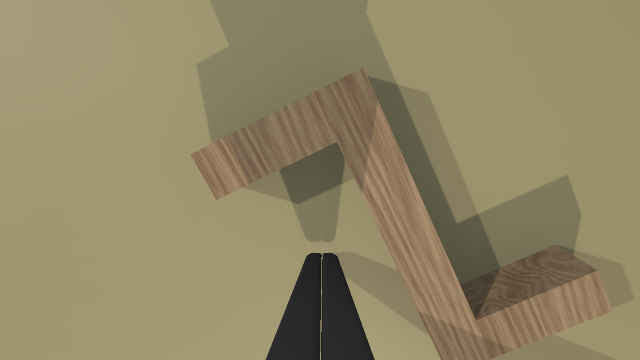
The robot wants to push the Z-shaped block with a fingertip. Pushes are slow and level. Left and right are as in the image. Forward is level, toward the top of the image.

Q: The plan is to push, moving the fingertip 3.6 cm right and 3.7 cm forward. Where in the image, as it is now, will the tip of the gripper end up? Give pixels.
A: [426, 158]

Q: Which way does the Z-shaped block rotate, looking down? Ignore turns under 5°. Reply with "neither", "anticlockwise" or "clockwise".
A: clockwise

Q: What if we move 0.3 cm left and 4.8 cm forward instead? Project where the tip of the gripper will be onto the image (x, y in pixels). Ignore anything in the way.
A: [314, 127]
